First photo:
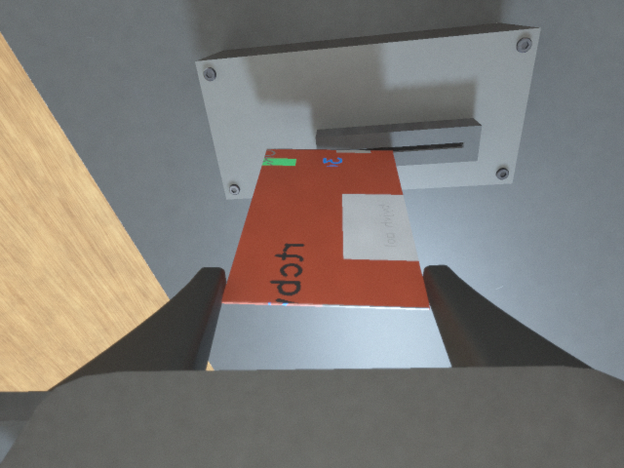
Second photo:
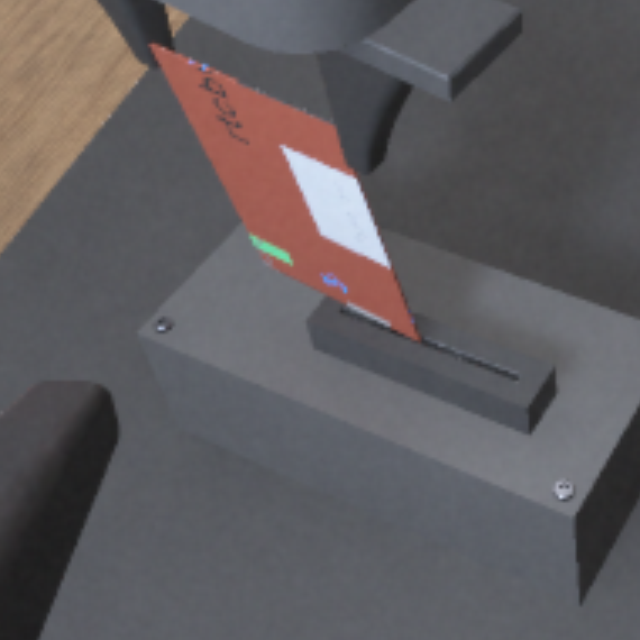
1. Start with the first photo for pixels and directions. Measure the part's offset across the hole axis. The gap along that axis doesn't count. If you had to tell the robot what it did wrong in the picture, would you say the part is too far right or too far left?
I'd say it's too far left.
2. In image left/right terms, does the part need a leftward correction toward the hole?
No
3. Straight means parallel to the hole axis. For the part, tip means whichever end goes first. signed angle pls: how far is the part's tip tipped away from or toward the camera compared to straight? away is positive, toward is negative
-9°
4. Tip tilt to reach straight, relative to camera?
9° away from the camera.
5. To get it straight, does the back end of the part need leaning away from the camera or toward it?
Toward the camera
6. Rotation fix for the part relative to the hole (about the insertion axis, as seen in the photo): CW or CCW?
CCW
